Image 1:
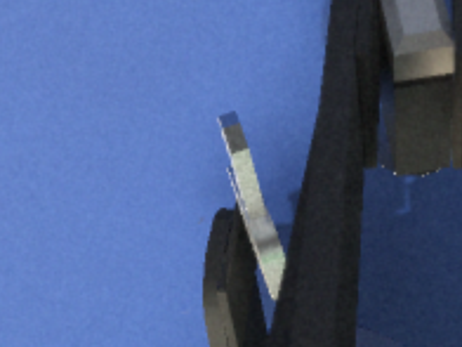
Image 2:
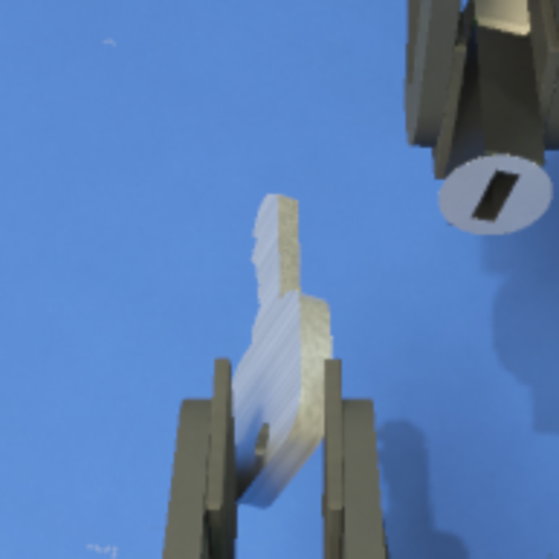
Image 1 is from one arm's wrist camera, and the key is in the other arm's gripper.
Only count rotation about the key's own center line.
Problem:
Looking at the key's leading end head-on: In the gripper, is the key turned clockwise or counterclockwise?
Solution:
Counterclockwise
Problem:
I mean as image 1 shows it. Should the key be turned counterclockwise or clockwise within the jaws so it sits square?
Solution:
Clockwise
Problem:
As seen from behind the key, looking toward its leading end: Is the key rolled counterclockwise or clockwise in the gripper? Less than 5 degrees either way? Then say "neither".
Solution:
Clockwise
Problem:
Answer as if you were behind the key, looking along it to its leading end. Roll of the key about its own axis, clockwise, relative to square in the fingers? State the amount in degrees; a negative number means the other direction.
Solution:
25
